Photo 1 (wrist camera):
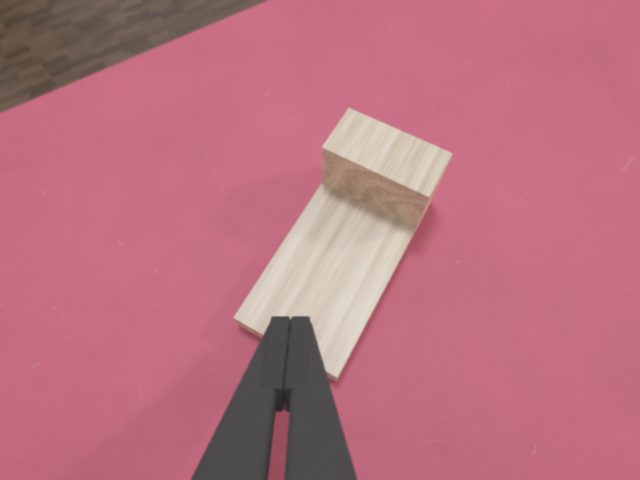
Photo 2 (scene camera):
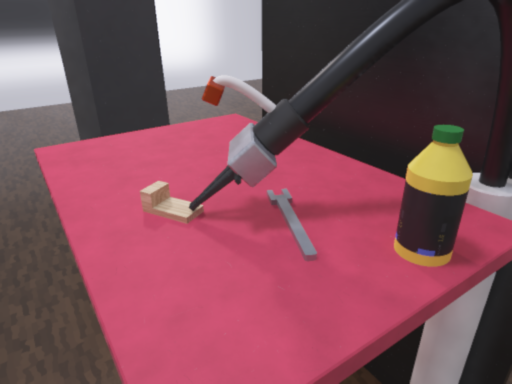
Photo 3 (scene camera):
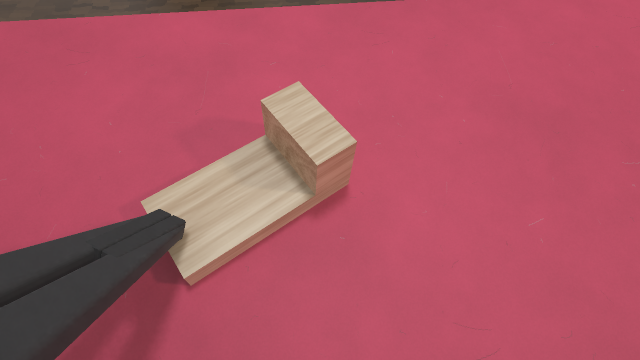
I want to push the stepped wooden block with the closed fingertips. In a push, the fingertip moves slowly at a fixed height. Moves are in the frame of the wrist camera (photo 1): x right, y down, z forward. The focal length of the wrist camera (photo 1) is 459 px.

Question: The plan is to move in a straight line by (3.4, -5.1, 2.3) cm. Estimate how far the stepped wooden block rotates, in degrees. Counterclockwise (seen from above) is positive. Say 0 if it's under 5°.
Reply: 0

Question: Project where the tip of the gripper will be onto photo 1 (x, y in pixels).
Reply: (377, 188)

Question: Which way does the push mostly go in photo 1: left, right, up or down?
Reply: up

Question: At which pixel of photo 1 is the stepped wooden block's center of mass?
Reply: (356, 223)

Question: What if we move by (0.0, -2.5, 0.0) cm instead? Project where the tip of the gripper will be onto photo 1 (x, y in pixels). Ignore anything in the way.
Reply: (290, 255)
